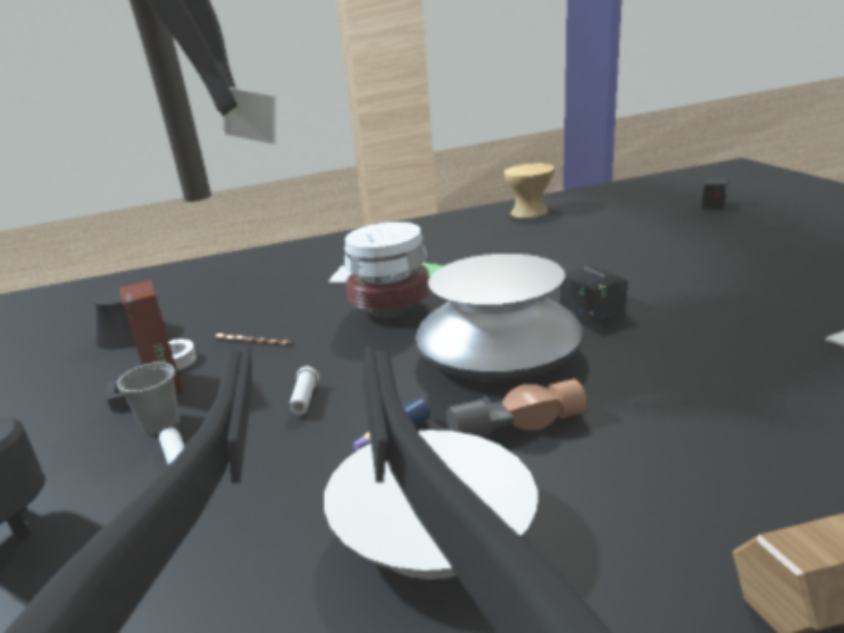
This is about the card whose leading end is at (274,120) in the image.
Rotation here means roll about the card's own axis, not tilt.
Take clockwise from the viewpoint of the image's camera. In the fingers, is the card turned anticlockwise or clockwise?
Anticlockwise
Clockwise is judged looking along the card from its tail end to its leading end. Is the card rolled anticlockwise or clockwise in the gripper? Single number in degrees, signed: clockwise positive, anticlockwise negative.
32
